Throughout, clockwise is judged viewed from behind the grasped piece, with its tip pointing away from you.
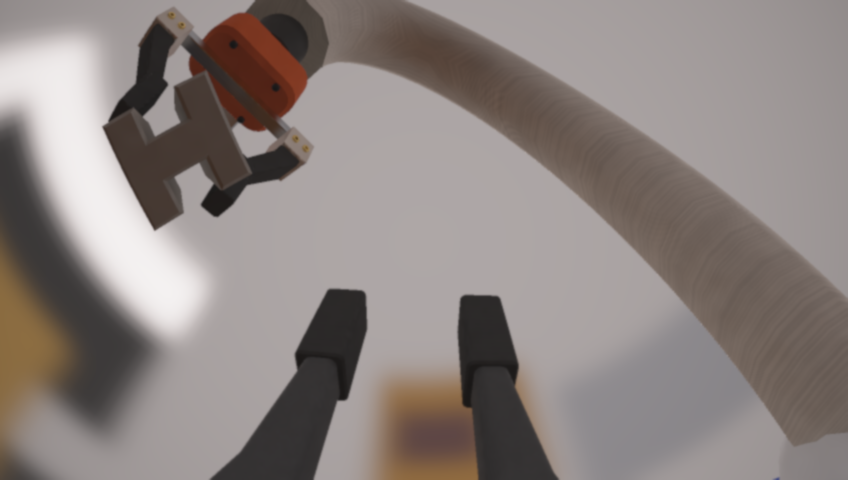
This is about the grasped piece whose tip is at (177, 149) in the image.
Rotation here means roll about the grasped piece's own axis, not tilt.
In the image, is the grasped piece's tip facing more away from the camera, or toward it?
Toward
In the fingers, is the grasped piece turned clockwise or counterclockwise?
Counterclockwise
